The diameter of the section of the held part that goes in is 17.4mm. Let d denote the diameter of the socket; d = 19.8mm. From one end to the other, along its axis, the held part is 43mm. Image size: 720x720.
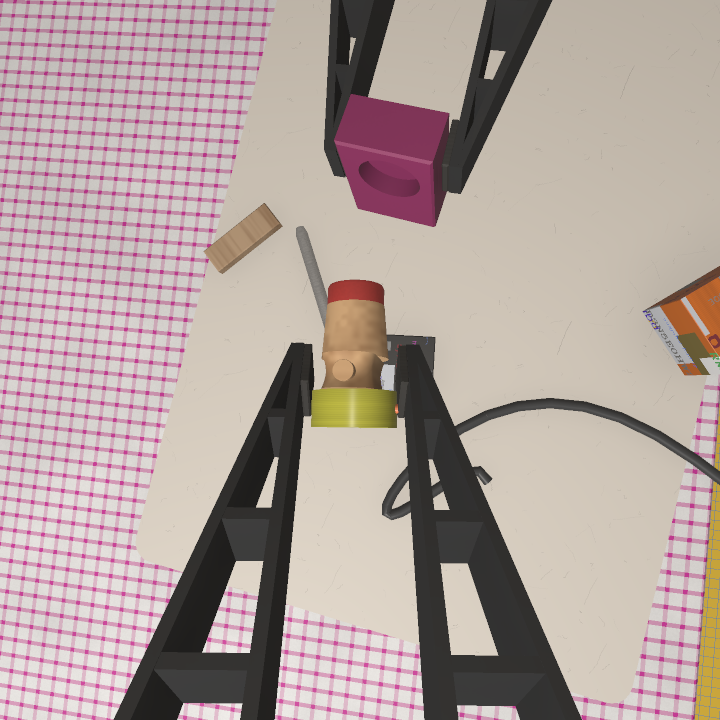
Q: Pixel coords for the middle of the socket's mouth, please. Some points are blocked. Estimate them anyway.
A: (389, 179)
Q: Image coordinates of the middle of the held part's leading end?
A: (356, 287)
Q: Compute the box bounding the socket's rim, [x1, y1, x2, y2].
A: [358, 160, 419, 196]
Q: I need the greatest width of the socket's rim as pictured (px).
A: 64 px
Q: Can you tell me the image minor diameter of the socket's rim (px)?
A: 30 px
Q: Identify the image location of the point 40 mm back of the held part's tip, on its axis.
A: (354, 417)
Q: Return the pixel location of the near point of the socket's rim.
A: (394, 164)
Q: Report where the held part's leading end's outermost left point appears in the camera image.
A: (329, 286)
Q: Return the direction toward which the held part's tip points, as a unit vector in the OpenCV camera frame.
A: [0.01, -0.99, 0.13]
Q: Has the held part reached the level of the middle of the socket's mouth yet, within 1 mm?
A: no
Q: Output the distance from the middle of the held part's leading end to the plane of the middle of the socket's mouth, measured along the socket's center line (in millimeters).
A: 34.1 mm
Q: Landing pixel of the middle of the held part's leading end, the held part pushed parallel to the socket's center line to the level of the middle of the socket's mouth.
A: (390, 188)
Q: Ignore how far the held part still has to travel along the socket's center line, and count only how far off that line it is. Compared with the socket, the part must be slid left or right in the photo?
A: Left
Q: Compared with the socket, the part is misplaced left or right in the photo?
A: Right
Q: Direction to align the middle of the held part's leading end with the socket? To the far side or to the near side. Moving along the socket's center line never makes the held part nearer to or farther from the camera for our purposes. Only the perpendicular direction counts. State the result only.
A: near side
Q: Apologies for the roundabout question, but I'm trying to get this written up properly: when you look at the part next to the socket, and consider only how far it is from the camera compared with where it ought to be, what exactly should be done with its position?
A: Move it closer to the camera
